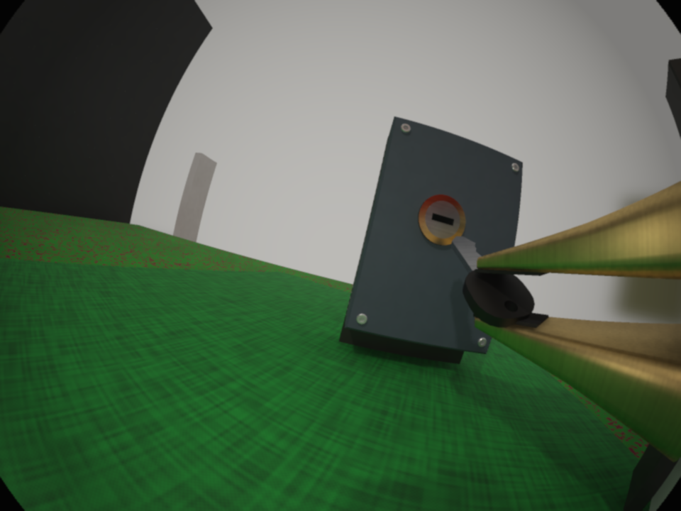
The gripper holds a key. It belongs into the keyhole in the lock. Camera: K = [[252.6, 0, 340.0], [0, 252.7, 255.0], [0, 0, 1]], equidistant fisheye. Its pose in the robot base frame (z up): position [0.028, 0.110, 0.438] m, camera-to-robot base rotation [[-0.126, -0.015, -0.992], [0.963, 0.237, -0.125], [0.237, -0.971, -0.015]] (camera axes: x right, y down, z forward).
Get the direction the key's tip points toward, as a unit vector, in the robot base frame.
[-0.81, -0.26, 0.53]
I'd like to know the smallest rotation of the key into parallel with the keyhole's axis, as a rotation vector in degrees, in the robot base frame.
[3, -32, -12]
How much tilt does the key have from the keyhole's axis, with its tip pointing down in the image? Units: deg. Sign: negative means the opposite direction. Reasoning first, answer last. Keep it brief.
Tip at [458, 238]
30 mm back along its center line: [501, 298]
If it were straight, that would be at [507, 231]
The difference has a component of 66.6 px down in the image
At about 3.96 px/mm, that's 66.6 / 3.96 = 16.8 mm
Its back end leans asin(16.8 / 30) = 34° that way, so its tip points up in the image
=> -34
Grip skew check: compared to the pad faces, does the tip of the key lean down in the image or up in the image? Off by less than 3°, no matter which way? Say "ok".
up
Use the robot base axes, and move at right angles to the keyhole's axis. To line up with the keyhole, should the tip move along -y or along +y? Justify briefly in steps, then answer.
Move down in the image ≈ -8.3 mm, along [-0.04, 0.48, -0.88]
Move farther from the camera ≈ 0.0 mm, along [-0.07, 0.88, 0.48]
y: -8.3 × 0.48 + 0.0 × 0.88 = -4.0 mm
=> -y
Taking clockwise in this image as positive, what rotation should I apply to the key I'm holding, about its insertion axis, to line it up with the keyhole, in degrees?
+15°
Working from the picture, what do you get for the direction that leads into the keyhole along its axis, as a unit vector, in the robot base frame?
[-1.00, -0.08, 0.00]
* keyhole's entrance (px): [443, 219]
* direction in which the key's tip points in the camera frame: [-0.03, -0.56, 0.83]
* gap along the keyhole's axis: 10.0 mm
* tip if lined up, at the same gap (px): [452, 215]
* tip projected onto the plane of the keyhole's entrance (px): [448, 240]
